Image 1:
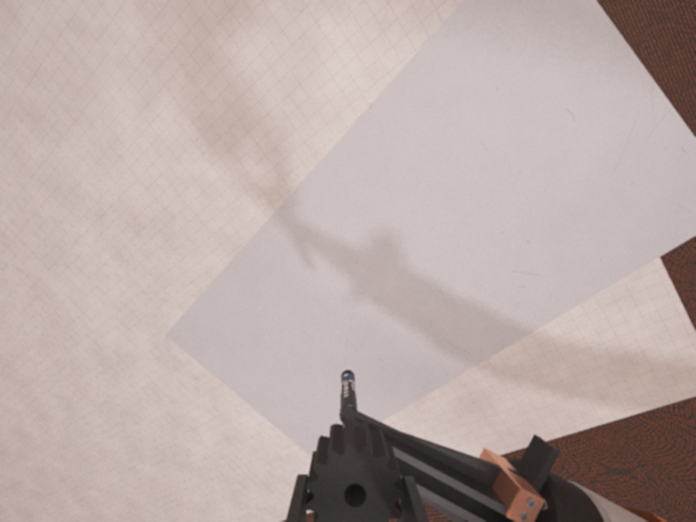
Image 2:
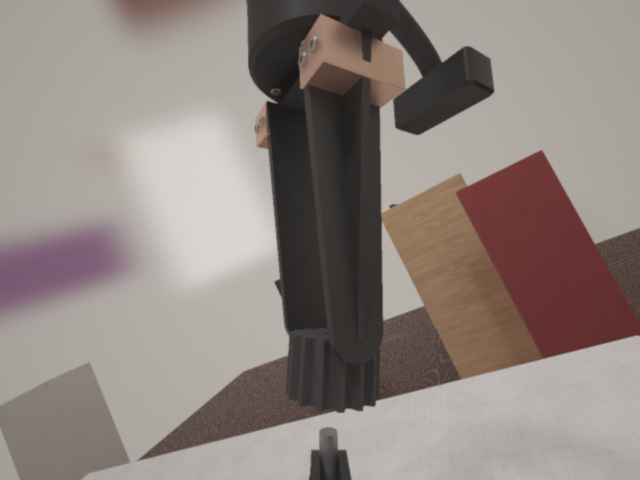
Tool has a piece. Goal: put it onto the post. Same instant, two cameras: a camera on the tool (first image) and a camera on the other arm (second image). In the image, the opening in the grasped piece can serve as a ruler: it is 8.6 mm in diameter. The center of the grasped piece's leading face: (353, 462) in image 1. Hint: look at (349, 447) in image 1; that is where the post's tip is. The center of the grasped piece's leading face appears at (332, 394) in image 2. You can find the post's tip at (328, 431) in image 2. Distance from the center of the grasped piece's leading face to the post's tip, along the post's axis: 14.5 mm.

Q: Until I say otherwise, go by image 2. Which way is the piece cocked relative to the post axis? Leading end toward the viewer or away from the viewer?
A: toward

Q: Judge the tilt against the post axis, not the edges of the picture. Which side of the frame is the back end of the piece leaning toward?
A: Right

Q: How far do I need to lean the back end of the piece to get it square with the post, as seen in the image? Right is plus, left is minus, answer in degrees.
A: -3°

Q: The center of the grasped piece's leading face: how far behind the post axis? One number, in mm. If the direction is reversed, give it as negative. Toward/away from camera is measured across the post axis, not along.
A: -0.6

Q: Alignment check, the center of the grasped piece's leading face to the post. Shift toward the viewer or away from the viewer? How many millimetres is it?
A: away, 0.6 mm

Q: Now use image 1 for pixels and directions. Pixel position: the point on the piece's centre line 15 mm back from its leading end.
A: (354, 481)

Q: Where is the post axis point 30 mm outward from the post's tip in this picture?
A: (351, 486)

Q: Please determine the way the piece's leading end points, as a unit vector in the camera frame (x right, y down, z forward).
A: [-0.01, 0.09, 1.00]

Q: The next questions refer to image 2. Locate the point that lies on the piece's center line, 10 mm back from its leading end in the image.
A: (333, 368)

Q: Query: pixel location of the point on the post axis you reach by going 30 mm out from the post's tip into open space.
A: (328, 354)

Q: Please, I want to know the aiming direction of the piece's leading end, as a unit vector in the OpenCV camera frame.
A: [-0.05, 0.98, -0.17]

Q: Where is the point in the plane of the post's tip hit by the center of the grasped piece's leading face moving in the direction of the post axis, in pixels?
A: (332, 432)

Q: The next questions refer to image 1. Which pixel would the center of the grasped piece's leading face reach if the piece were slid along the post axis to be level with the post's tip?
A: (352, 445)

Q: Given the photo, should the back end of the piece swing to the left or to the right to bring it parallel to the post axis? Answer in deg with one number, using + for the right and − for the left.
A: 0
